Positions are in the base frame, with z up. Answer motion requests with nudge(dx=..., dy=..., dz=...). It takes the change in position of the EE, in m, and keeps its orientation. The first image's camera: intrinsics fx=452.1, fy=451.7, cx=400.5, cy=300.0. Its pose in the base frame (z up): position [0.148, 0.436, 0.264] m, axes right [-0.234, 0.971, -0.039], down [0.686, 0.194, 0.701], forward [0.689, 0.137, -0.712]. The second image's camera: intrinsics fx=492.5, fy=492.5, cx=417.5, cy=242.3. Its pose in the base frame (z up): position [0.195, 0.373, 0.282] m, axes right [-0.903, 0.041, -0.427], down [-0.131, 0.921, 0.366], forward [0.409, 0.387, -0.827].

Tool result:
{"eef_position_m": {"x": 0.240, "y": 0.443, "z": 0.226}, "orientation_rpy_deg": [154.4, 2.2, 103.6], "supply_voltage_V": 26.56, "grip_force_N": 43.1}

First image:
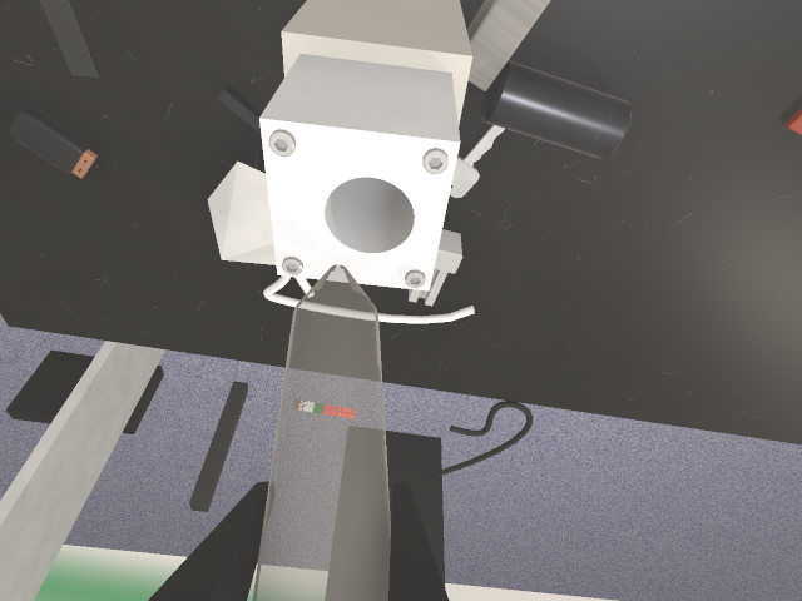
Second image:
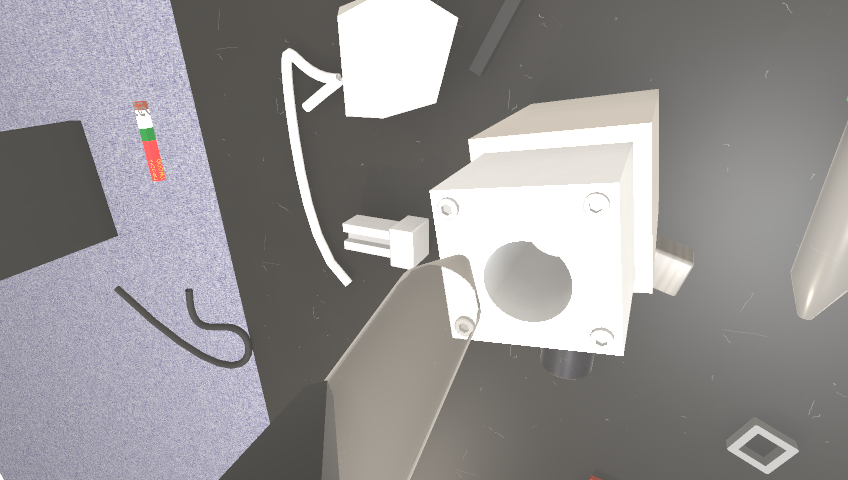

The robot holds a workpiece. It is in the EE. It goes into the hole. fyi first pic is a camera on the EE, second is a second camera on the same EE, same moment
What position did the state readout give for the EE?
{"x": 0.240, "y": 0.443, "z": 0.226}
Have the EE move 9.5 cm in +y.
nudge(dx=0.000, dy=0.095, dz=0.000)
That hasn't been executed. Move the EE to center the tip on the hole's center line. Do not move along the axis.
nudge(dx=-0.018, dy=0.006, dz=0.000)
